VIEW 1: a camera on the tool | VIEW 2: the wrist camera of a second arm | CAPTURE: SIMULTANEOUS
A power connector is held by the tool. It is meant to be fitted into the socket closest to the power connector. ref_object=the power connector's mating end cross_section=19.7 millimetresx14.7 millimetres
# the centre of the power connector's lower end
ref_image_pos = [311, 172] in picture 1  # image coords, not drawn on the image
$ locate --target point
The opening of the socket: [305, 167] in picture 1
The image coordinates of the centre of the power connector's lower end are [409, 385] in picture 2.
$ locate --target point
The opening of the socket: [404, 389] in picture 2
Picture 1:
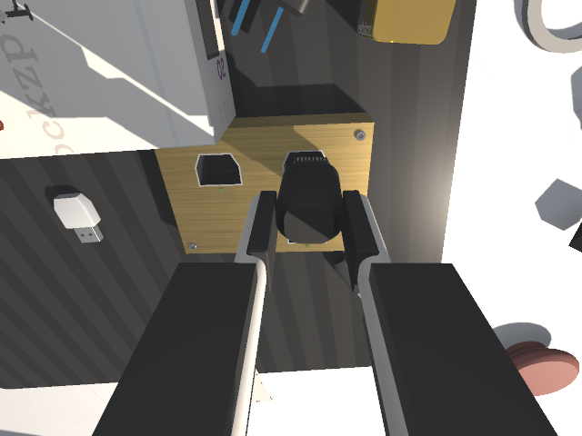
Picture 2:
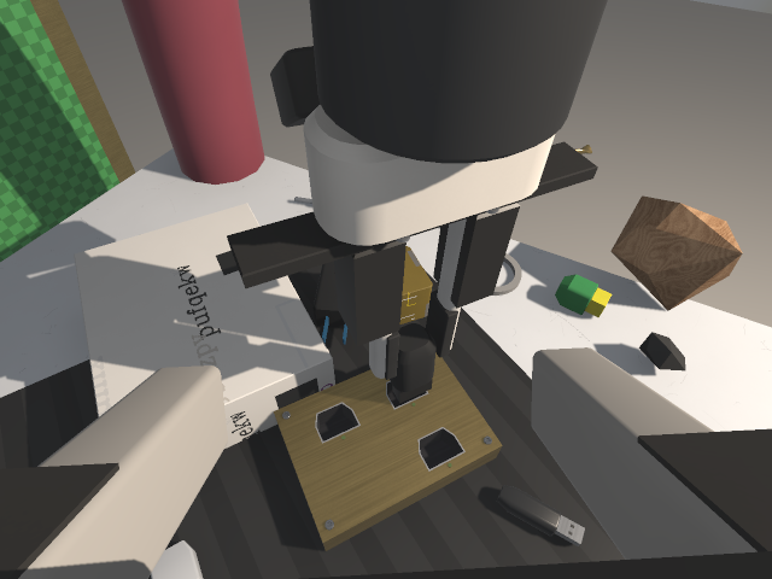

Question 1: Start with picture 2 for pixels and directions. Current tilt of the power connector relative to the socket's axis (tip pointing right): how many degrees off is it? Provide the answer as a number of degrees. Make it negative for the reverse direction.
3
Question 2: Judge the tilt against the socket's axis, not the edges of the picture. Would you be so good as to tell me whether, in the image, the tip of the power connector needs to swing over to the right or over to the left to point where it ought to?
It needs to swing 3° over to the left.
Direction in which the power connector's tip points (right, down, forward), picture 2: [0.03, 0.67, 0.74]
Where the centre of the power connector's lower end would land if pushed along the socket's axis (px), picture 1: [311, 168]
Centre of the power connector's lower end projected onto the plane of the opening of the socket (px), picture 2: [409, 388]
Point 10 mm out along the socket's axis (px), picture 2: [405, 380]
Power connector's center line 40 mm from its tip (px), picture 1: [309, 216]
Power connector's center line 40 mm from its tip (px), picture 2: [410, 344]
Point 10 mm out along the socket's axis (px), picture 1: [305, 176]
